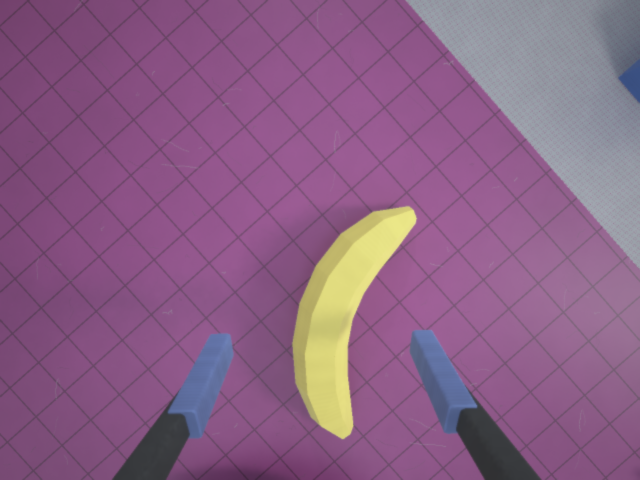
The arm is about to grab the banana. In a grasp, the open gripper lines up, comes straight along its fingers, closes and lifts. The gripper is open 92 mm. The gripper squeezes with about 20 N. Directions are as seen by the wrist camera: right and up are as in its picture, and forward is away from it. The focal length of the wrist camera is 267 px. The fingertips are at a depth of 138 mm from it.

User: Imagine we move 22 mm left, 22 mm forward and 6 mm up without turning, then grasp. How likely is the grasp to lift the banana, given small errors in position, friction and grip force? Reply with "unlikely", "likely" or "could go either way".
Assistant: could go either way

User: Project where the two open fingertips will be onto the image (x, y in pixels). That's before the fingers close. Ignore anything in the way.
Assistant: (207, 319) and (360, 316)

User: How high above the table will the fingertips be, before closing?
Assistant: 19 mm

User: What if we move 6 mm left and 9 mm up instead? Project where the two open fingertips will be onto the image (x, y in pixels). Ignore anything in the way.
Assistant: (220, 327) and (398, 324)

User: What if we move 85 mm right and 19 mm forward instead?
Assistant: (387, 332) and (544, 329)
